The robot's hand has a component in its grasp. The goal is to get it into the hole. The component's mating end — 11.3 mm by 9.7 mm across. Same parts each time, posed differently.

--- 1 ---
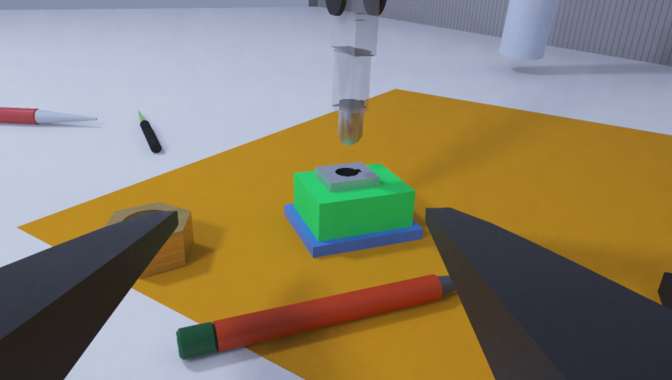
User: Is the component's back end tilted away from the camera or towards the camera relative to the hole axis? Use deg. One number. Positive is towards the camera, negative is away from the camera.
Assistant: 0
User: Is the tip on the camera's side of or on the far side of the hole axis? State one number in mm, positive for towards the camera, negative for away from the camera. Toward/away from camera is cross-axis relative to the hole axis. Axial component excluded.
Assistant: 0.0
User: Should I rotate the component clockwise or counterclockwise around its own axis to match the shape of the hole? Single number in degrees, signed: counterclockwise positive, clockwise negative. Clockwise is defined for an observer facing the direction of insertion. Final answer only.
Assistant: 0
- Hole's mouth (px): (346, 172)
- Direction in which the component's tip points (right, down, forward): [-0.04, 0.91, 0.41]

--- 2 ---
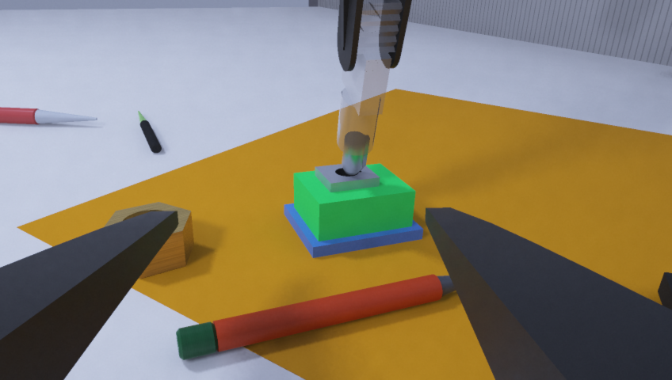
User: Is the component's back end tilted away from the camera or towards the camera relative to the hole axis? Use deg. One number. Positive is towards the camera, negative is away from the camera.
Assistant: +20
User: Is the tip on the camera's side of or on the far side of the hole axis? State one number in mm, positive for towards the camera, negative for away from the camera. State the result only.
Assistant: +0.9
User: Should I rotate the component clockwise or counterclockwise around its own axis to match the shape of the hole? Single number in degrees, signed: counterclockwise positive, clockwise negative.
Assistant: +6
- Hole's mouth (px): (346, 172)
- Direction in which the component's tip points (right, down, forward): [-0.08, 0.71, 0.70]

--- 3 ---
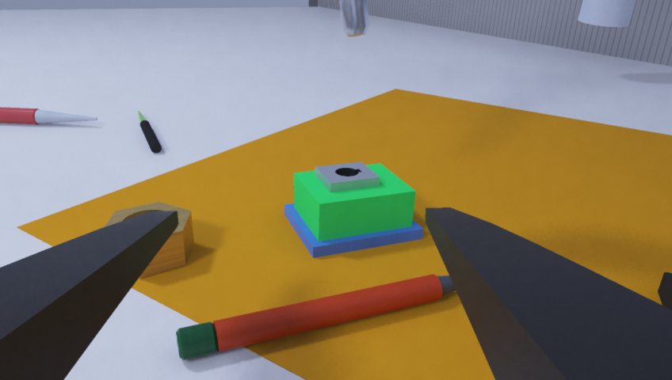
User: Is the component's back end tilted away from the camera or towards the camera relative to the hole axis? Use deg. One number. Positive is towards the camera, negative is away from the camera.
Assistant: -15
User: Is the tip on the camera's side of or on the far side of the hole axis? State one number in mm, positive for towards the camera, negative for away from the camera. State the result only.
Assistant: +1.9
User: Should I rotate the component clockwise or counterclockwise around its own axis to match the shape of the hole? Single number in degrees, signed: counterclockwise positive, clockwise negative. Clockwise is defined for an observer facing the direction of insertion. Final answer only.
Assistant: +12
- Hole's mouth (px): (346, 172)
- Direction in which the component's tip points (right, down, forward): [0.13, 0.98, 0.15]

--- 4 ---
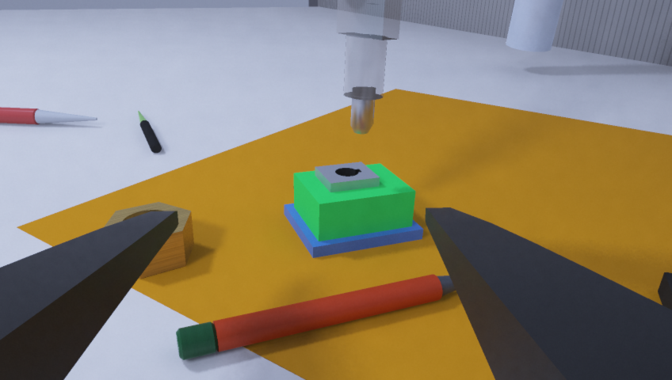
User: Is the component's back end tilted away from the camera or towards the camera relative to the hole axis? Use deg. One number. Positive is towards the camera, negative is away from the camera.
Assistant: -1
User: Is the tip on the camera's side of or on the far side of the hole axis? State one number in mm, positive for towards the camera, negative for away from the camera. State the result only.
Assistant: +4.4
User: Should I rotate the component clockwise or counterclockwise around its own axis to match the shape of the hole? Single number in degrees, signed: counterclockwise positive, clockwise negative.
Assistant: -20
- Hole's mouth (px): (346, 172)
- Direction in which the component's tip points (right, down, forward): [-0.04, 0.92, 0.39]

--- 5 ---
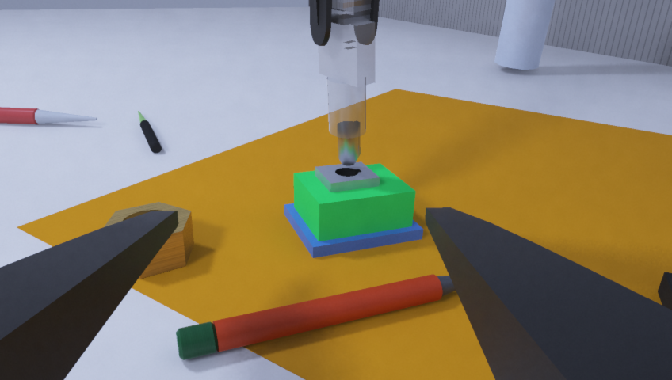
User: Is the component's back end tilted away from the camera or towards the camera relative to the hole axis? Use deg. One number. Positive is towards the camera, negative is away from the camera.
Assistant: +5
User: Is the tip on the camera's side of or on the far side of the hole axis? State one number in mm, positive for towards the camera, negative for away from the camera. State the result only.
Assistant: -4.0
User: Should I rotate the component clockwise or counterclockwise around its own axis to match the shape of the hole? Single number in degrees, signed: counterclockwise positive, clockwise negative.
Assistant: -16
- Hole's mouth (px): (346, 172)
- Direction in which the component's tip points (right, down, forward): [0.03, 0.87, 0.49]

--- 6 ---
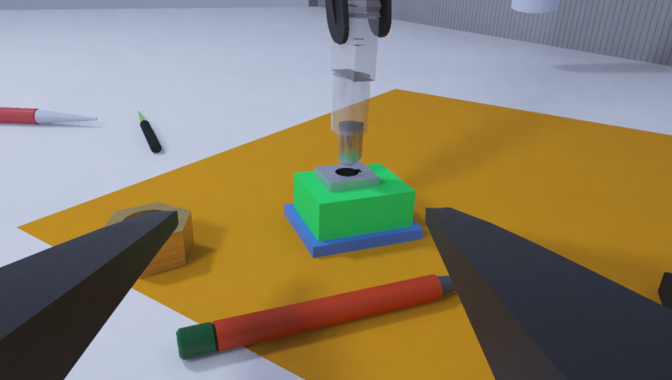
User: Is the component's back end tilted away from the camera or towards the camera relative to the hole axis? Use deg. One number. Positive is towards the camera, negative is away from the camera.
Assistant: 0
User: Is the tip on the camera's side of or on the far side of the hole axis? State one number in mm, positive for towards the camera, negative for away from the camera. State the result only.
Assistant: 0.0
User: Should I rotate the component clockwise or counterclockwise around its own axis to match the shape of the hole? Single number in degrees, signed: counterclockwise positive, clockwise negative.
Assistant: 0
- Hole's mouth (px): (346, 172)
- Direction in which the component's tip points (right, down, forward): [-0.03, 0.91, 0.41]

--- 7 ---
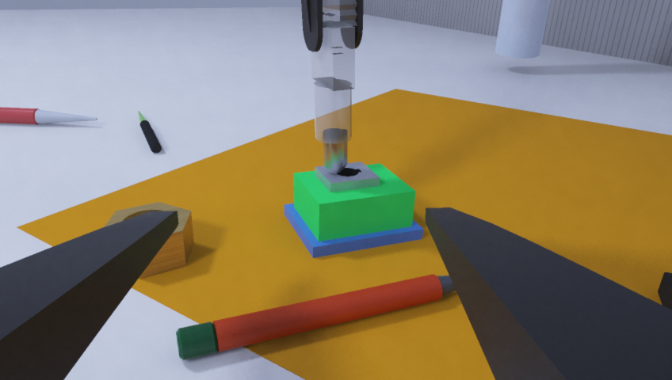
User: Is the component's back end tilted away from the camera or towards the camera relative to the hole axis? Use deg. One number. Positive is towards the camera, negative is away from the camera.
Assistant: +1
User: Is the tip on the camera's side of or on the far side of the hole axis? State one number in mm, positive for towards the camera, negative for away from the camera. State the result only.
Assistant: +0.4
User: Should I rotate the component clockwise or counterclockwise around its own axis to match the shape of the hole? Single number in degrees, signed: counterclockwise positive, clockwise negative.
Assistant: 0
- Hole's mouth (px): (346, 172)
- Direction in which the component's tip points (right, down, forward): [0.01, 0.91, 0.42]

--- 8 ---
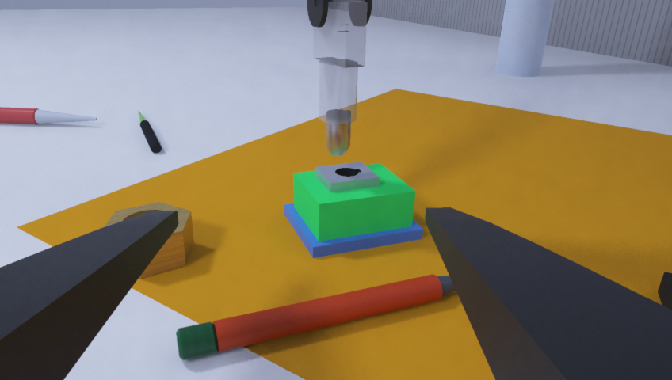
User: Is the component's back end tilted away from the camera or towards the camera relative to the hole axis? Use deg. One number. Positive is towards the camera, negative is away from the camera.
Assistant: 0
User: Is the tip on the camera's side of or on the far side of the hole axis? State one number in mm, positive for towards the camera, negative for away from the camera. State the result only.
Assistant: +2.1
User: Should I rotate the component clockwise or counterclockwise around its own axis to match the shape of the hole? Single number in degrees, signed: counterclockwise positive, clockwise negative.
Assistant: -9
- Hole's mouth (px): (346, 172)
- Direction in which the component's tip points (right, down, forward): [-0.02, 0.92, 0.40]
